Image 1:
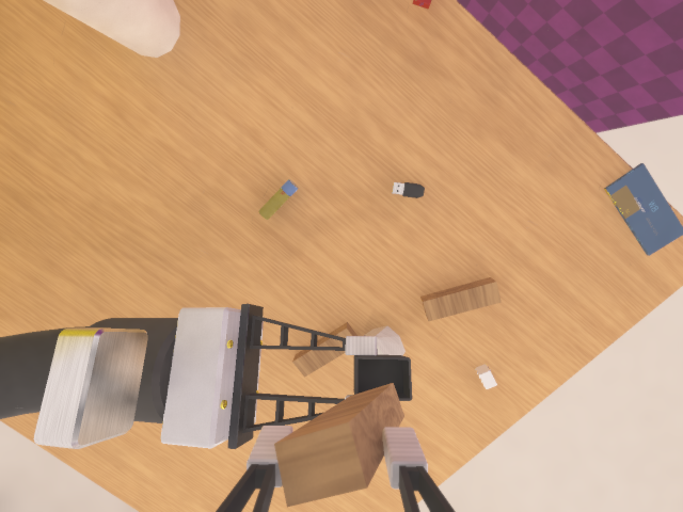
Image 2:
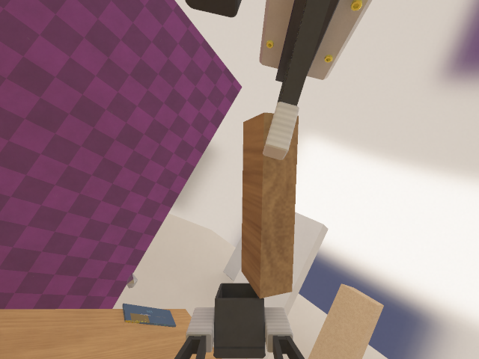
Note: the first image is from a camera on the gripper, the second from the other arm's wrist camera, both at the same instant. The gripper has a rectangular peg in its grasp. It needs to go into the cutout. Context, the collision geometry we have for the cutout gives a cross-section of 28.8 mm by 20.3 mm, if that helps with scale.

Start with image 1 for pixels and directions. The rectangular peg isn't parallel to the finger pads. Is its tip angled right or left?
Right

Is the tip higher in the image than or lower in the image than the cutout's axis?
Lower

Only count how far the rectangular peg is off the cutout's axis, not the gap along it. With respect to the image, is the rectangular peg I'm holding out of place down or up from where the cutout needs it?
down

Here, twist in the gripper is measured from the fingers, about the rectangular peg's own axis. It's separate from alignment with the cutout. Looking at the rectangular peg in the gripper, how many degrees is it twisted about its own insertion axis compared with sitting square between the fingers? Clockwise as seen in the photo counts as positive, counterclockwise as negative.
-19°

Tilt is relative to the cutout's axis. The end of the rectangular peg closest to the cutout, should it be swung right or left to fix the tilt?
It should be swung left.

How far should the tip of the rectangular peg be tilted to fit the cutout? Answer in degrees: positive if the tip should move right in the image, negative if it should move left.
-19°

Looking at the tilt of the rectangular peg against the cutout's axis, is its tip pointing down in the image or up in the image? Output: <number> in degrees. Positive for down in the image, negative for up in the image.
0

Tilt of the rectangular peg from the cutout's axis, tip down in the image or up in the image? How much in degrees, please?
0°

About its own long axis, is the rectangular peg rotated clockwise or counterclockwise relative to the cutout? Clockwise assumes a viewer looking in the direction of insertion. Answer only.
Counterclockwise
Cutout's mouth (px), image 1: (383, 378)
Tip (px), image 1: (376, 405)
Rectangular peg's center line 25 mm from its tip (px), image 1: (365, 417)
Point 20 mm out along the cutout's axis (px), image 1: (389, 383)
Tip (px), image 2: (264, 280)
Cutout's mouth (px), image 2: (239, 289)
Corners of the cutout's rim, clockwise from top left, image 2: (222, 283), (256, 283), (261, 298), (217, 298)
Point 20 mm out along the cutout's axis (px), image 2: (239, 250)
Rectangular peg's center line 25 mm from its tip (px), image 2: (265, 233)
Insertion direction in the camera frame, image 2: [0.00, 0.97, -0.23]
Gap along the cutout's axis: 6 mm
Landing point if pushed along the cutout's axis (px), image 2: (264, 292)
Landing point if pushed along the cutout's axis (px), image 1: (375, 403)

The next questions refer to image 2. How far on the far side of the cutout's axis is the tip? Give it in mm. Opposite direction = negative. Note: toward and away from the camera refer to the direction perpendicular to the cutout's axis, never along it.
-4

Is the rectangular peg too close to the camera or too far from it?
Too close
